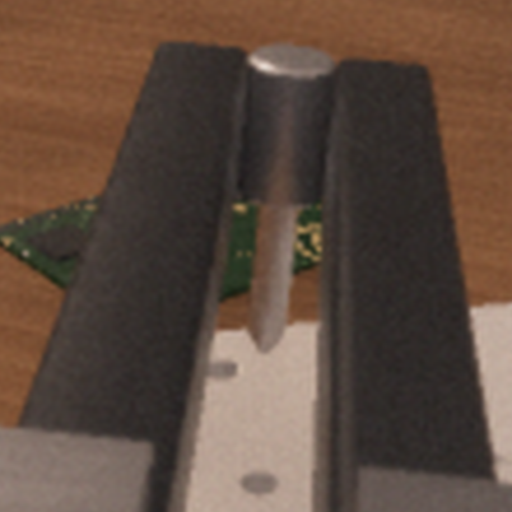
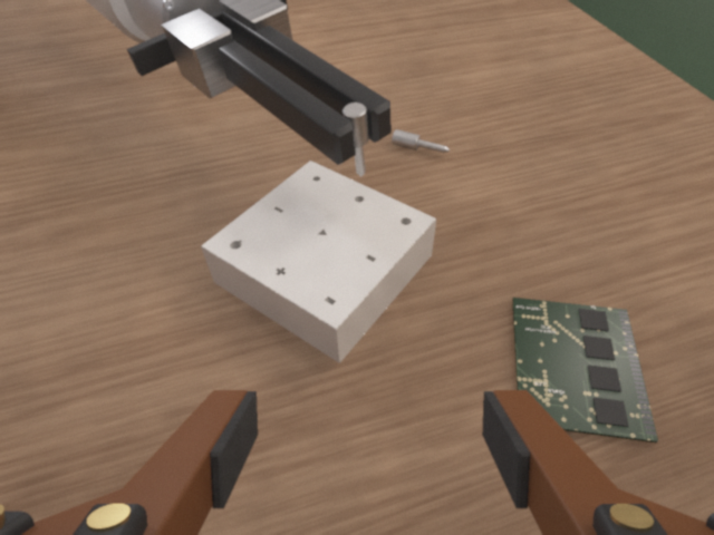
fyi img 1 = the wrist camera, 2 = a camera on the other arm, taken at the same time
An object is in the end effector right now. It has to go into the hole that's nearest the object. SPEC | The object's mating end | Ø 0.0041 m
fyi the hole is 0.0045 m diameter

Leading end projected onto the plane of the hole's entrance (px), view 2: [361, 202]
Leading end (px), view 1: [264, 352]
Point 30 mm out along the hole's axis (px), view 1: [256, 242]
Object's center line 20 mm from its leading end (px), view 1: [280, 185]
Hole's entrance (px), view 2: [359, 199]
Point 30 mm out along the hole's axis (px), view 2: [358, 144]
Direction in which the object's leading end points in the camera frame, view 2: [0.06, 0.60, 0.80]
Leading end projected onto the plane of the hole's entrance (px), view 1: [265, 471]
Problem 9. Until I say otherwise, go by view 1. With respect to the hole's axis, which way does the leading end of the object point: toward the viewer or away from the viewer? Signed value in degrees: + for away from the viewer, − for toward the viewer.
-1
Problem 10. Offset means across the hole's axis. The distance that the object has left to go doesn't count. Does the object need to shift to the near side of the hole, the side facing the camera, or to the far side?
near
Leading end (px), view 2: [361, 175]
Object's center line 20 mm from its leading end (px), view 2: [357, 139]
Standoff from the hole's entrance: 15.5 mm
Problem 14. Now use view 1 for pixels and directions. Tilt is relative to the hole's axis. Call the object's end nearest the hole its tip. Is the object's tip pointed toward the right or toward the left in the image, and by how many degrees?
Toward the left, 5°
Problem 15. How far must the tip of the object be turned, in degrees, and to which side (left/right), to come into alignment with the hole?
5 degrees, right
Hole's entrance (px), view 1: [259, 483]
